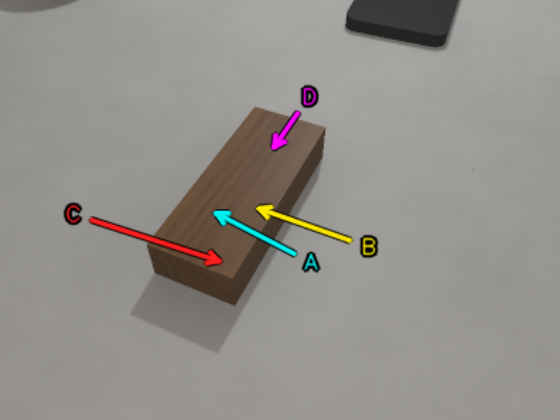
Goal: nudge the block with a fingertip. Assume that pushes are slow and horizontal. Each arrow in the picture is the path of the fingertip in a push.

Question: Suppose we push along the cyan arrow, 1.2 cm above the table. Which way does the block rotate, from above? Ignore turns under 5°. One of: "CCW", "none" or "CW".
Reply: CW

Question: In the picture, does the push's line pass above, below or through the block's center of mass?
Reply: Below it

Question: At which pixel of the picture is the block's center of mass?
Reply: [246, 195]

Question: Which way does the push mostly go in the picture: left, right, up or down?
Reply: left

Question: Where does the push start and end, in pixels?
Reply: From [294, 253] to [216, 213]
